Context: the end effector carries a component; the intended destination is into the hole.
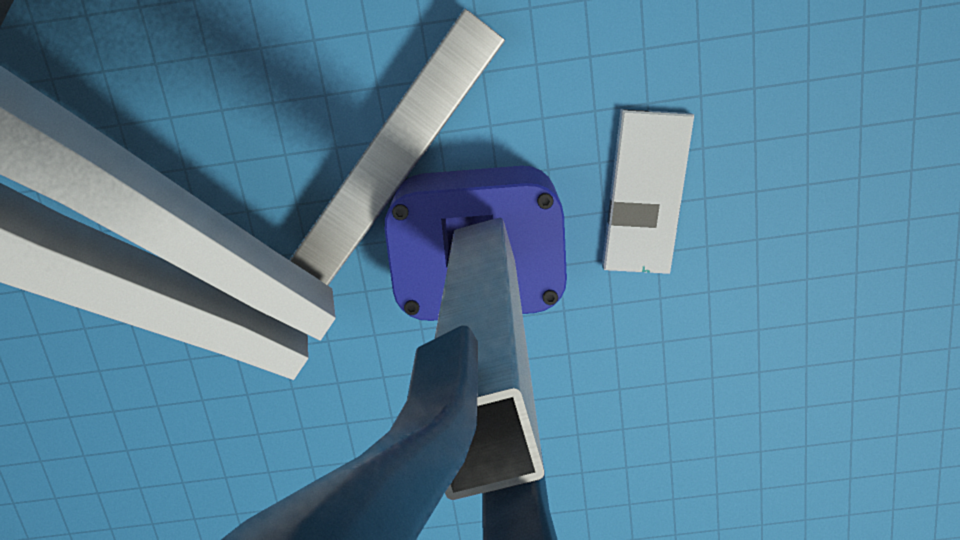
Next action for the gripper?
Tilt the component's rear end 4 degrees away from the camera, pivoting on its tip. Roll it 11 degrees clockwise, as seen from its rear end. Shift the component 4.7 mm left. Then guide it straight in.
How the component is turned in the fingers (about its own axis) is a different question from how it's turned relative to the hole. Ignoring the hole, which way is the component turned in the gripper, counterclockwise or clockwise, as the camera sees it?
It's turned clockwise in the gripper.
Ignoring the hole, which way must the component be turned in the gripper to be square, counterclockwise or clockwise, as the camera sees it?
It must be turned counterclockwise in the gripper.
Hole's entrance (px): (469, 241)
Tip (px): (484, 247)
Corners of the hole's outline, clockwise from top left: (441, 218), (492, 214), (496, 263), (446, 267)
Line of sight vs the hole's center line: 17 degrees
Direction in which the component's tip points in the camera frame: [0.01, -0.28, 0.96]
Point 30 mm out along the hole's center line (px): (467, 275)
